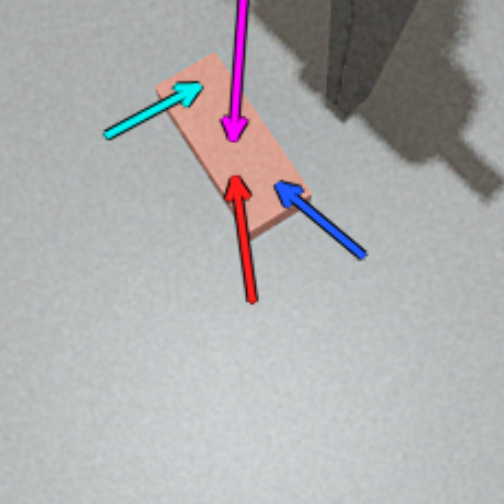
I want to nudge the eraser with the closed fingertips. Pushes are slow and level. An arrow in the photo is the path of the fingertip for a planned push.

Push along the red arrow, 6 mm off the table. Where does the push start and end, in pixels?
From [252, 299] to [235, 179]

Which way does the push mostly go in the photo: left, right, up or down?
up

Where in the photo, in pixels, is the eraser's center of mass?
[232, 146]

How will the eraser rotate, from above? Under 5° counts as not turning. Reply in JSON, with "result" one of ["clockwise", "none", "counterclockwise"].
{"result": "none"}
